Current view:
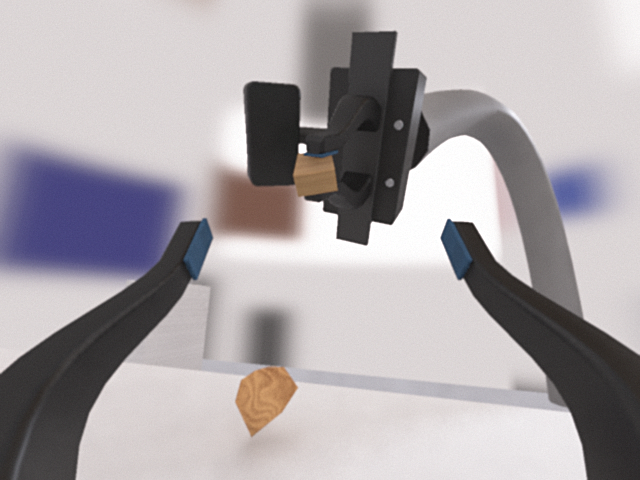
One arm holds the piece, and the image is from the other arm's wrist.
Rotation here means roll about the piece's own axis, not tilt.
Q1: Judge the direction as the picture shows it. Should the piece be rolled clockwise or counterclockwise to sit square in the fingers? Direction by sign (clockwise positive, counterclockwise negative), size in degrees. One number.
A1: 12.7
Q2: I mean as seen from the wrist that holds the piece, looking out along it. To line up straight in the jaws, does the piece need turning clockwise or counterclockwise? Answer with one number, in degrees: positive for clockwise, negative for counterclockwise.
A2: -12.7
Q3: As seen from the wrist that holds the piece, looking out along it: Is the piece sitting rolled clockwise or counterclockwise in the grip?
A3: Clockwise
